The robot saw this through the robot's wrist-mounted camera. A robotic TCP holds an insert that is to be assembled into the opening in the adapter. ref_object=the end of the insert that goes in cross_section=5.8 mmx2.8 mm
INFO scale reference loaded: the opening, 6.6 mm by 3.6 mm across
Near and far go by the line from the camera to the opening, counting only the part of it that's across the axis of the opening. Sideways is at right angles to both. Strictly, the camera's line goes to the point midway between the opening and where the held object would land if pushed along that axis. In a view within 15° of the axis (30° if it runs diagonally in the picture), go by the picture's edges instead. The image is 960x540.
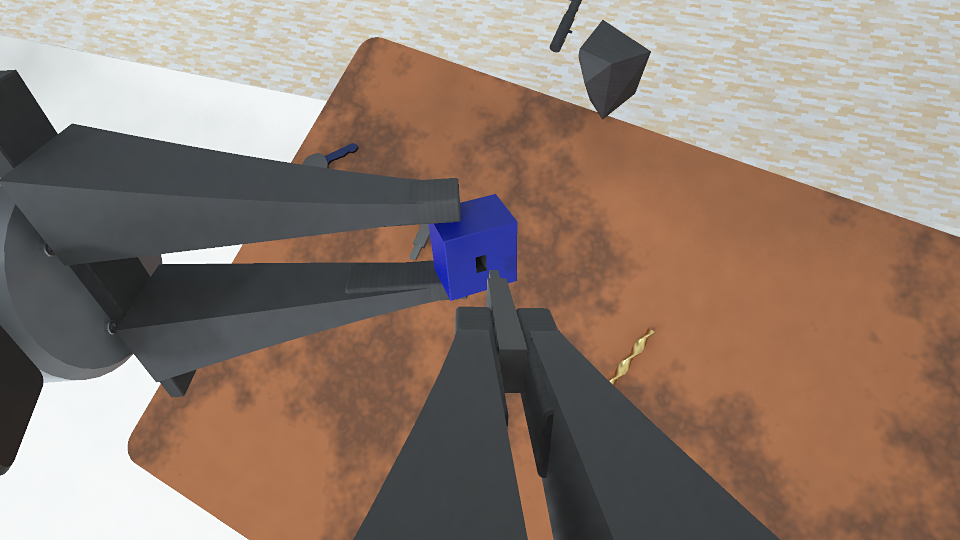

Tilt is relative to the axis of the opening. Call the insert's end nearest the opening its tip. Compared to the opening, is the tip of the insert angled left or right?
Right.
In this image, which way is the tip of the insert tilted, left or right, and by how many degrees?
Right, 7 degrees
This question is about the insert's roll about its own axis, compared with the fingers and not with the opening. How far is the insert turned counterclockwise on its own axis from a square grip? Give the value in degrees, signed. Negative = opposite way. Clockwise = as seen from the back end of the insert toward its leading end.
0
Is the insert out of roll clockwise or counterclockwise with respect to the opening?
clockwise
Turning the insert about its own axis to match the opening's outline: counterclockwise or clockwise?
counterclockwise
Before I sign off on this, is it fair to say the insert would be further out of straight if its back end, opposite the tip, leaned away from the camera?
No
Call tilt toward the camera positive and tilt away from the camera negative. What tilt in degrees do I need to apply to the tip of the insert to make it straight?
+26°
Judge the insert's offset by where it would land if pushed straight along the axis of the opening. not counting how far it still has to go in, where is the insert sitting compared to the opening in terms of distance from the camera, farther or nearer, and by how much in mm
nearer, 1.8 mm
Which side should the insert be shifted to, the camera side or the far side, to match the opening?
The far side, 1.8 mm.
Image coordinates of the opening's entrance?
(481, 264)
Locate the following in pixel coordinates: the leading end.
(493, 278)
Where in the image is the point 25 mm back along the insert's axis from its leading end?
(500, 313)
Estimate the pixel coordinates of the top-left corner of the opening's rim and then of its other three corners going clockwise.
(475, 257), (486, 254), (486, 270), (476, 273)
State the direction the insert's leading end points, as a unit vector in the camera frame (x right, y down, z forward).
[-0.05, -0.34, 0.94]
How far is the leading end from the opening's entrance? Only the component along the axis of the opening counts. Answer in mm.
9.9 mm
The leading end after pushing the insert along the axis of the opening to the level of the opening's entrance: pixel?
(480, 259)
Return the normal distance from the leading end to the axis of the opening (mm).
1.9
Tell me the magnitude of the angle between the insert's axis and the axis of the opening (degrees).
27
